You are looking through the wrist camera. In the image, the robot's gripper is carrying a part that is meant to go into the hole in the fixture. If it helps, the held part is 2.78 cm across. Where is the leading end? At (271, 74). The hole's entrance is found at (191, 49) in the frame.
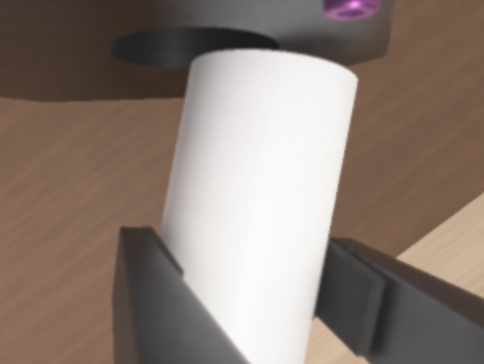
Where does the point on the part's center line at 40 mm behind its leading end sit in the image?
(229, 299)
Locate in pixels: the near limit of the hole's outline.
(188, 26)
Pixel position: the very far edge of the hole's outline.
(194, 68)
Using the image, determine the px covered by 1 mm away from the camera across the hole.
1.5
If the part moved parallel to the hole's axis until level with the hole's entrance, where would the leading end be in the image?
(272, 63)
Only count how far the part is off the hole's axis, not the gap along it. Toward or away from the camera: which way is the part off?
Away from the camera
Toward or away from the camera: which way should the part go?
Toward the camera
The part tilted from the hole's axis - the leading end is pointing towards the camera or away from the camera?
away
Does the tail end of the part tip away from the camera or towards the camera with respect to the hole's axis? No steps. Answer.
towards
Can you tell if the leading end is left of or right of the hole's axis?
right
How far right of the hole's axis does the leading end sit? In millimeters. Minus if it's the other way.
13.4
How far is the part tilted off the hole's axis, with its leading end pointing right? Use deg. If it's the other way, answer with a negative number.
7
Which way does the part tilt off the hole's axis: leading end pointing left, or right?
right
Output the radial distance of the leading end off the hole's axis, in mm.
17.0 mm
